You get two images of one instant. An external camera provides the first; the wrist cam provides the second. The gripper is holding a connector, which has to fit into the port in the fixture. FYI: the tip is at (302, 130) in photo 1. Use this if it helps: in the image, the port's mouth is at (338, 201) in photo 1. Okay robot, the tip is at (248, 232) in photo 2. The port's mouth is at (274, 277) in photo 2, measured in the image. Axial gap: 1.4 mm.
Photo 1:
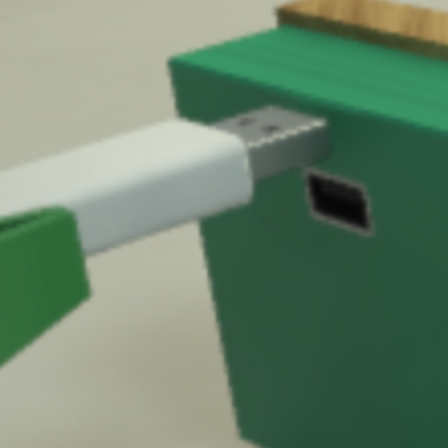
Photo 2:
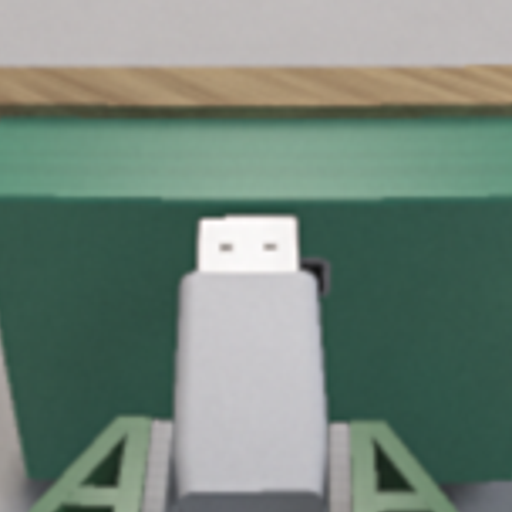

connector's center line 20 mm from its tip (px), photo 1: (153, 178)
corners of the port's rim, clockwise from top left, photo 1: (306, 171), (364, 189), (371, 231), (313, 212)
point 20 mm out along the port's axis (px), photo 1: (188, 251)
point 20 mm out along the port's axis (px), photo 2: (271, 387)
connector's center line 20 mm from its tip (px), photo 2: (249, 341)
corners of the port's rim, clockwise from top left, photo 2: (224, 262), (324, 262), (323, 292), (226, 292)
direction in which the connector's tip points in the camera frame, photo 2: [-0.02, -0.43, 0.90]
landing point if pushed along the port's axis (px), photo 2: (248, 225)
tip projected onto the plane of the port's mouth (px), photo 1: (312, 127)

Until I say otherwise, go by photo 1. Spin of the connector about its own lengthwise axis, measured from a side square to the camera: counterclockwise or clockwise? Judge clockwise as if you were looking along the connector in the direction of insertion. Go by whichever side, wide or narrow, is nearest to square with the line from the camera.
clockwise

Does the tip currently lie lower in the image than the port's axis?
no

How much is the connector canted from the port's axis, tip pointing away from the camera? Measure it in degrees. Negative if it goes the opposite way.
+2

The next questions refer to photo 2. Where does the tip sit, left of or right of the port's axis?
left

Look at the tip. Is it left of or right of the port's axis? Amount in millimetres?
left, 3.6 mm
